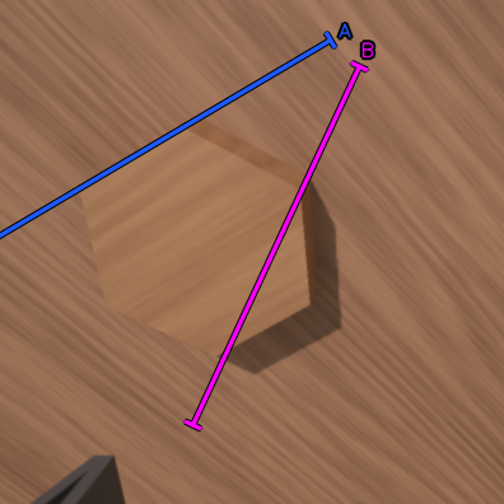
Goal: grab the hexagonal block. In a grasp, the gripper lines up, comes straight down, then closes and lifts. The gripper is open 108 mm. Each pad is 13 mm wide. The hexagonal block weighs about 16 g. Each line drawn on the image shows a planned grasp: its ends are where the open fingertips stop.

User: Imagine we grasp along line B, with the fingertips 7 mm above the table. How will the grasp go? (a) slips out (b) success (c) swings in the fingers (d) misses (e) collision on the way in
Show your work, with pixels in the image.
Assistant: Open fingertips: (192, 425) and (359, 66)
Way in: clear.
The fingers overlap it by 6 mm from their tips.
Width at the pads: 50 mm
Once gripped, the pads press on it head-on.
Weight: about 16 g
Center of mass: (207, 240), 16 mm horizontally from the middle of where it's gripped
The pads can hold that.
Answer: b
